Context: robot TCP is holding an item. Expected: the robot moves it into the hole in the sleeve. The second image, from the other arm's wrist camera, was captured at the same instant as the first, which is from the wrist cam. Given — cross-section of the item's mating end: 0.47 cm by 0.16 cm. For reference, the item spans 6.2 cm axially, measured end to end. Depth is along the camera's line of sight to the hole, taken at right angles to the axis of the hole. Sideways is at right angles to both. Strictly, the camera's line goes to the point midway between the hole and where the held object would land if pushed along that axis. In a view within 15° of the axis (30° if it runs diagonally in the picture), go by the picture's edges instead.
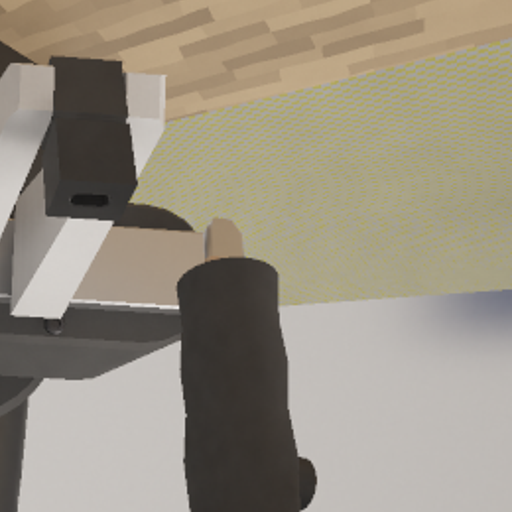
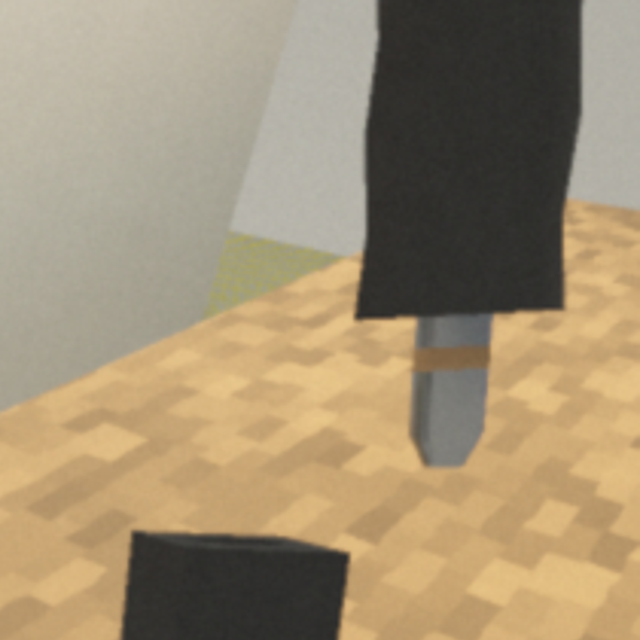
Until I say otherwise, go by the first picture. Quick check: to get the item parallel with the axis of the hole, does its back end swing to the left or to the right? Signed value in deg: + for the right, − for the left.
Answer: +5

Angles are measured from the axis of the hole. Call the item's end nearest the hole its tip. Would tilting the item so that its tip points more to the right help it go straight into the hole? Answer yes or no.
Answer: no

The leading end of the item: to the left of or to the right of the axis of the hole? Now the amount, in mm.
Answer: 15.0 mm right

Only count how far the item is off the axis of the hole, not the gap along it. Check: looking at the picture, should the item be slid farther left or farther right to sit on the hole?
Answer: Farther left
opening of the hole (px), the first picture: [90, 201]
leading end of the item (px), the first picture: [221, 220]
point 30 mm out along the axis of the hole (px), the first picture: [110, 405]
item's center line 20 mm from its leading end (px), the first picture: [232, 359]
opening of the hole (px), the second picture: [236, 541]
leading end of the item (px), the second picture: [443, 467]
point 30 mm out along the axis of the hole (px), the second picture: [298, 28]
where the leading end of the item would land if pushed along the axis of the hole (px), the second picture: [432, 540]
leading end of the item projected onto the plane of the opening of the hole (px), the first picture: [215, 190]

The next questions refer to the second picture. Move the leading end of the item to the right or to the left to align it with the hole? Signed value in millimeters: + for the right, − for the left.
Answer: -10.6

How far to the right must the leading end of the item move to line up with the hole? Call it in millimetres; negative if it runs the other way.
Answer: -10.6

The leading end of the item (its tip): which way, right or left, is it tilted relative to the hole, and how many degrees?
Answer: Right, 4°

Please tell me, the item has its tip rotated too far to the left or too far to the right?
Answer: Too far to the right.
